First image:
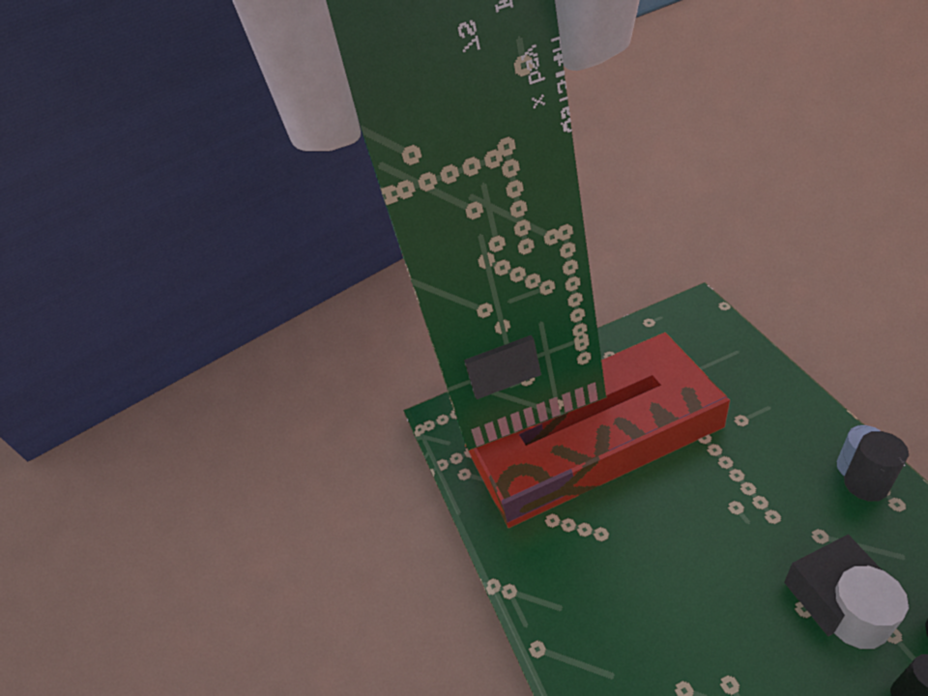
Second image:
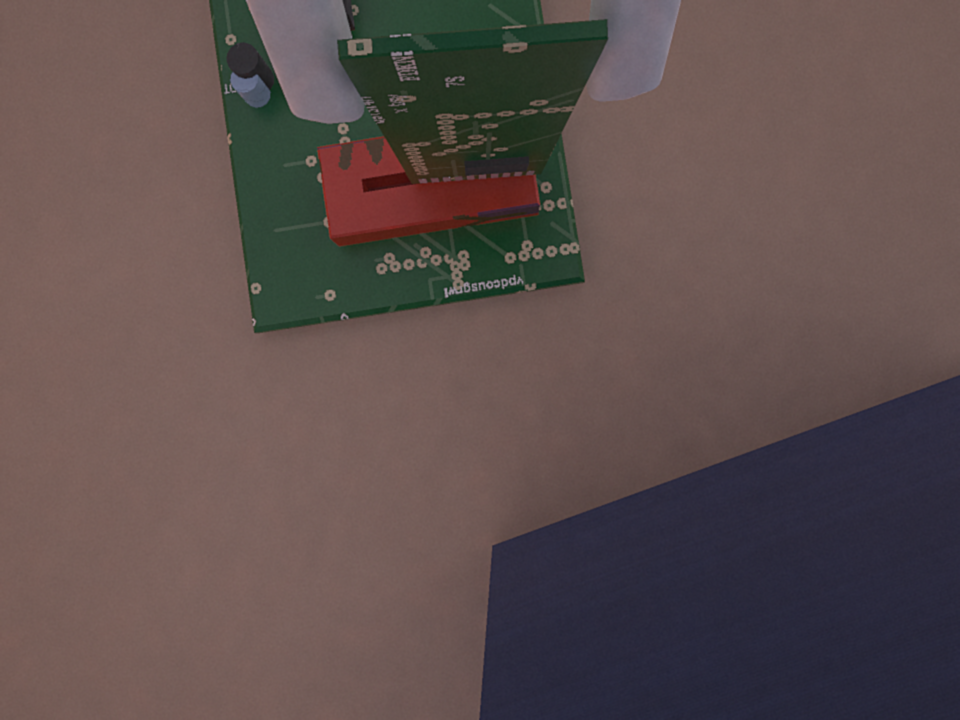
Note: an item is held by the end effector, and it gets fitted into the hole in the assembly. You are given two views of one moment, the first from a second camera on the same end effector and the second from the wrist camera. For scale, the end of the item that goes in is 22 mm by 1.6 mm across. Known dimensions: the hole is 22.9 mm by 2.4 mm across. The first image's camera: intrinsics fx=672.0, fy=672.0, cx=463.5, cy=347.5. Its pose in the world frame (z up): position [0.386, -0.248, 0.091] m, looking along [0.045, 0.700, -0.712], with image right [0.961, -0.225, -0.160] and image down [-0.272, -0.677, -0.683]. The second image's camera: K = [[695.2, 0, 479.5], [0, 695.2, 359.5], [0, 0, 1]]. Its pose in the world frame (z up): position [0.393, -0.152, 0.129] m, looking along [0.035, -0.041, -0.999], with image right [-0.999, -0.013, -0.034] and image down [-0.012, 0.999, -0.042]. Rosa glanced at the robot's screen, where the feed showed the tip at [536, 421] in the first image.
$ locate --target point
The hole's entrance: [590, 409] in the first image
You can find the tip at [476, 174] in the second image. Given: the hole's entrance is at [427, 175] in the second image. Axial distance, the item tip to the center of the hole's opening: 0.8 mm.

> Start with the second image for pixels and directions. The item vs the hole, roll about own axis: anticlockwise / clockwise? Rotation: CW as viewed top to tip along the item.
clockwise
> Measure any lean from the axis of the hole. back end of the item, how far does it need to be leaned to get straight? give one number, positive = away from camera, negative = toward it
+8°
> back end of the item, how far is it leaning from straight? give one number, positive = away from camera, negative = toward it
-8°
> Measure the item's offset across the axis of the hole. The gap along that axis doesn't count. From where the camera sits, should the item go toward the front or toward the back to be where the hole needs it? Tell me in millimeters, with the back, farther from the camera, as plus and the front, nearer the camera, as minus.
+2.2 mm
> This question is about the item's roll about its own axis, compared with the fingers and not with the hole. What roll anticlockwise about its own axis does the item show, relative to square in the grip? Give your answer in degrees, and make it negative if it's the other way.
0
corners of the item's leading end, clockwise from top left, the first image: [465, 444], [601, 391], [606, 398], [468, 451]
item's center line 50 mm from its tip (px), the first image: [459, 84]
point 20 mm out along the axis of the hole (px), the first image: [586, 313]
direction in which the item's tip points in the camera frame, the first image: [0.22, 0.76, 0.62]
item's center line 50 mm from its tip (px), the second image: [473, 85]
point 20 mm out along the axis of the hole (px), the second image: [412, 132]
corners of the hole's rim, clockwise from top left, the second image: [361, 178], [492, 157], [494, 171], [363, 192]
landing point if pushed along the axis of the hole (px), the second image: [476, 175]
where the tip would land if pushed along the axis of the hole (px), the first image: [536, 424]
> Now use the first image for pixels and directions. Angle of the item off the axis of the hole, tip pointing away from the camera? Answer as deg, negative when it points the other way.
-7
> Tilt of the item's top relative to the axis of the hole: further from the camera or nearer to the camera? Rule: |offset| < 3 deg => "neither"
further
